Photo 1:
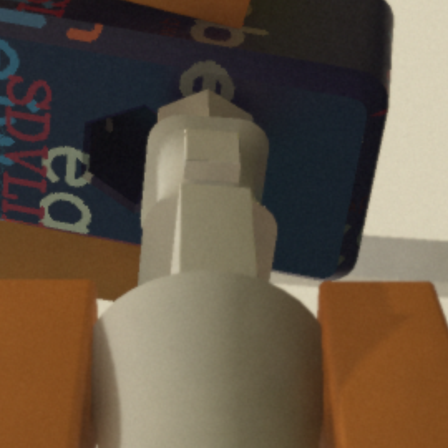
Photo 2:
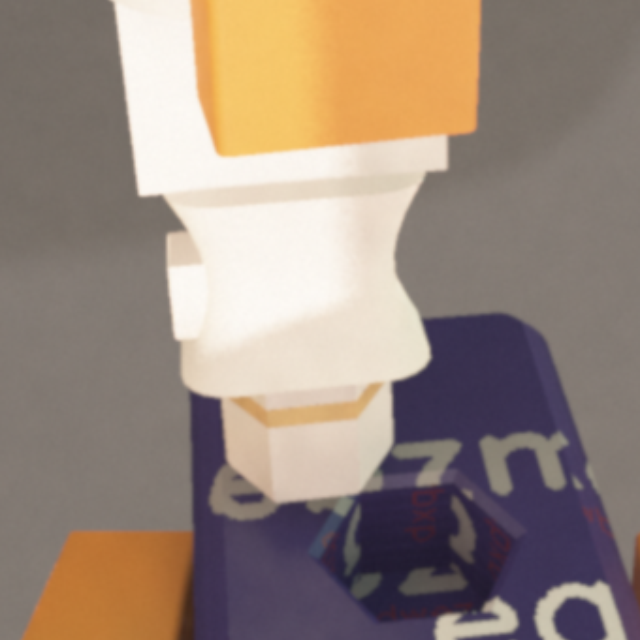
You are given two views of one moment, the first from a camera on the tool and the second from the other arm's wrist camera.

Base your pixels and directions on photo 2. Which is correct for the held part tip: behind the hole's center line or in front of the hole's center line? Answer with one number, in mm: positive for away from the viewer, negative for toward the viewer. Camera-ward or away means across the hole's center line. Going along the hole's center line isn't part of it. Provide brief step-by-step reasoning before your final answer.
Photo 2: leading end at (311, 458), hole at (418, 541)
Photo 1: leading end at (202, 132), hole at (139, 160)
Let g be the gap along the axis, d the offset away from photo 2's camera, and s the offset to the right in photo 2
s ≈ -7.2 mm
In photo 2 it looks 5.5 mm out along the axis: 0.68 g + 0.73 d + 0.04 s = 5.5
In photo 1 it looks 5.4 mm across the axis (right is positive): 1.0 d + 0.09 s = 5.4
Solving: g = 2.0 mm, d = 6.0 mm
=> 6.0

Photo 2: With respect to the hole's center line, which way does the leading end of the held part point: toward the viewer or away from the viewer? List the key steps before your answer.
Leading end at (311, 458)
20 mm back along its center line: (293, 195)
If it were straight, that would be at (302, 221)
The difference has a component of 30.0 px away from the viewer
At about 9.0 px/mm, that's 30.0 / 9.0 = 3.3 mm
Its tail end leans asin(3.3 / 20) = 9° that way, so its leading end points toward the viewer
=> toward

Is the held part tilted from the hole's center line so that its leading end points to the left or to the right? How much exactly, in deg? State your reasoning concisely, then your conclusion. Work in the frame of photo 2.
Leading end at (311, 458)
20 mm back along its center line: (293, 195)
If it were straight, that would be at (302, 221)
The difference has a component of 10.8 px to the left
At about 16.04 px/mm, that's 10.8 / 16.04 = 0.7 mm
Its tail end leans asin(0.7 / 20) = 2° that way, so its leading end points to the right
=> 2° right

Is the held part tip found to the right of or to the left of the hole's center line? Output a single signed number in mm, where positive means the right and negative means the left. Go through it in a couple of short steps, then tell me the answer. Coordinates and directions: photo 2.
Leading end at (311, 458), hole at (418, 541)
Gap along the axis ≈ 2.0 mm
Pushed straight in, it lands at (311, 478)
Its miss has a component of 105.9 px to the left
Scale that way ≈ 14.66 px/mm
Offset = 105.9 / 14.66 = 7.2 mm
=> -7.2

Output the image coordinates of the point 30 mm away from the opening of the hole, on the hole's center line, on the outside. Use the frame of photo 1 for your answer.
(70, 351)

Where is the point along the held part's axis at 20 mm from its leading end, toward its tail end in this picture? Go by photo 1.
(205, 254)

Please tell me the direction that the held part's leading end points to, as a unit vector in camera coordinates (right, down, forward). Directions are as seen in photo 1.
[-0.01, -0.45, 0.89]

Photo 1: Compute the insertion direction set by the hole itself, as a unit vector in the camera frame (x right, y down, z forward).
[0.16, -0.45, 0.88]

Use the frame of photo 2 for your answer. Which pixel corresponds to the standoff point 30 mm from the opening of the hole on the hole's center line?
(426, 163)

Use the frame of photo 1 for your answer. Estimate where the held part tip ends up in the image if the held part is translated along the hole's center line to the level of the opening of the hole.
(205, 122)

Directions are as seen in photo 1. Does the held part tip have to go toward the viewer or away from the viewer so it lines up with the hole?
away
